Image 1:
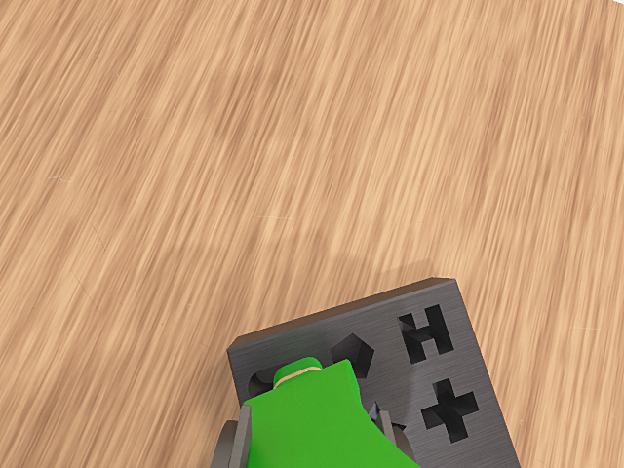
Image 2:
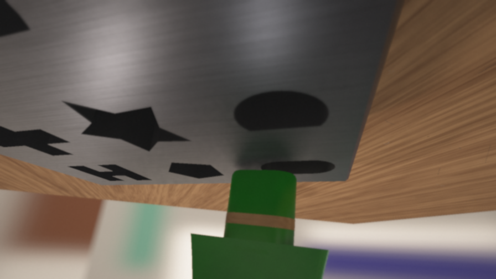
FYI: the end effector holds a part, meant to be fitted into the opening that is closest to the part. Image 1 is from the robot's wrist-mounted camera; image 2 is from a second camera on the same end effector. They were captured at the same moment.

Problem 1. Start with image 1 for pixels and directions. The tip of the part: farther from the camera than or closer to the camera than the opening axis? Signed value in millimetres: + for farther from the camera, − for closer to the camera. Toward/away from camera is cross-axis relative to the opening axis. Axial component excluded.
-5
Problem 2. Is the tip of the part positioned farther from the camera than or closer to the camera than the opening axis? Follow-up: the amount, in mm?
closer, 5 mm
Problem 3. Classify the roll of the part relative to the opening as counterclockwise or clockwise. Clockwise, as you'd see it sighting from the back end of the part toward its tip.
counterclockwise
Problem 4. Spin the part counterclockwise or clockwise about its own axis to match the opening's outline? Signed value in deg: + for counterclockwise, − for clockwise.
-2.8
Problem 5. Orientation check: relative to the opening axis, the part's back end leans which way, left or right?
right
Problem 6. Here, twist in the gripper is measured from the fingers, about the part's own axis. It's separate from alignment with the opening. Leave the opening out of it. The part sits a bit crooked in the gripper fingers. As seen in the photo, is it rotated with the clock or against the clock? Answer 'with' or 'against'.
against
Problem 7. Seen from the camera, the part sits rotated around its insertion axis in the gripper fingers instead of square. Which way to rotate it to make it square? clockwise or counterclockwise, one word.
clockwise
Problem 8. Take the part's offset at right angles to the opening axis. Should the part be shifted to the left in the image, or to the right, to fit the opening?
It should be shifted to the left.
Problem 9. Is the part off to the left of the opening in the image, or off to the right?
It's off to the right.
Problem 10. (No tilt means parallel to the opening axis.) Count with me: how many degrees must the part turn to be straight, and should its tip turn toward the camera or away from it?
1.7 degrees, toward the camera.
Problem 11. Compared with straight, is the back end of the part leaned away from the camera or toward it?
Toward the camera
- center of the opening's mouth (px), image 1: [274, 383]
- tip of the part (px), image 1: [298, 375]
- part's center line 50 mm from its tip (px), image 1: [313, 450]
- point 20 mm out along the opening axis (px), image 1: [270, 407]
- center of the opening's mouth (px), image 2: [296, 167]
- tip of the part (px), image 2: [263, 174]
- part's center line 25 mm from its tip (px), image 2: [256, 255]
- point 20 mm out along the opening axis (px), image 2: [298, 233]
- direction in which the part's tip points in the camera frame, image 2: [0.11, -0.92, 0.37]
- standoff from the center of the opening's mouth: 2 mm
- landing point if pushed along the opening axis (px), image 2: [264, 169]
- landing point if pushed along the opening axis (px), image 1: [298, 373]
